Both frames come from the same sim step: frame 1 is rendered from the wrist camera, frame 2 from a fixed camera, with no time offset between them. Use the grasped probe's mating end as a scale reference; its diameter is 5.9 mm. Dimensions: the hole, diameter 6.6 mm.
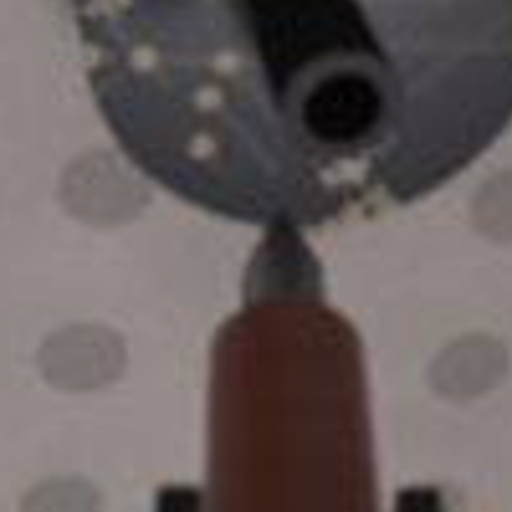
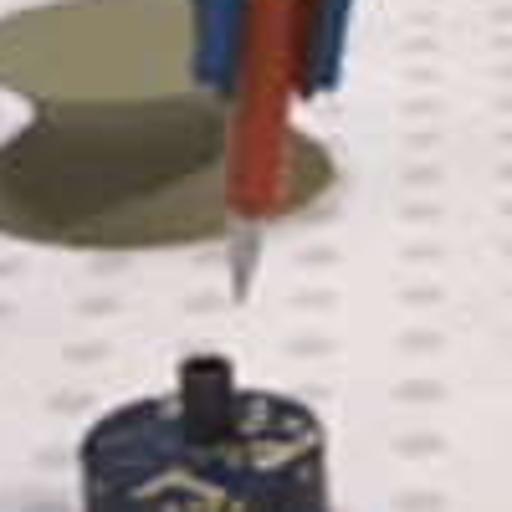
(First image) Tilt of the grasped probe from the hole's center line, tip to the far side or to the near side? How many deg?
far side, 5°
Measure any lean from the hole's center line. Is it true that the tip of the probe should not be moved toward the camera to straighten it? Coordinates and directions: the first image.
No
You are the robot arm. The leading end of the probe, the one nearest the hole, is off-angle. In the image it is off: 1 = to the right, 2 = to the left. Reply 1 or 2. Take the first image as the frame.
1
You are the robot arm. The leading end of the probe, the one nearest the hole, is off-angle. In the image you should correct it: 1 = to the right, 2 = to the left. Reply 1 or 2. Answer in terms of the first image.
2
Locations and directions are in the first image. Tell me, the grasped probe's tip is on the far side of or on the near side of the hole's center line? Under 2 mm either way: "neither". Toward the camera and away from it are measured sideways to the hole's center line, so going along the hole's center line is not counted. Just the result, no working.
neither
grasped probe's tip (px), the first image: (280, 212)
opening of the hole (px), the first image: (343, 108)
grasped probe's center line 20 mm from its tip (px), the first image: (287, 370)
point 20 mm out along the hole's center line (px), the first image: (405, 250)
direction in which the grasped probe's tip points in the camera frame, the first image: [-0.01, -0.35, 0.94]
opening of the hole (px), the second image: (205, 365)
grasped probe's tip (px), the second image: (238, 306)
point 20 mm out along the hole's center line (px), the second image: (197, 252)
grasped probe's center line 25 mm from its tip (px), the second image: (254, 166)
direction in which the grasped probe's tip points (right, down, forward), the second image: [-0.11, 0.95, 0.28]
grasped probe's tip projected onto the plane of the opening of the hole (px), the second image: (241, 352)
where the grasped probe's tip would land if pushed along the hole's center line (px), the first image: (261, 155)
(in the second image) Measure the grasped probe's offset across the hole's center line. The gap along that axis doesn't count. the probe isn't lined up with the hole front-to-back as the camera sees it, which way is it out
back, away from the camera
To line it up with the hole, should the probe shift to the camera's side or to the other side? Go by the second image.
the camera's side
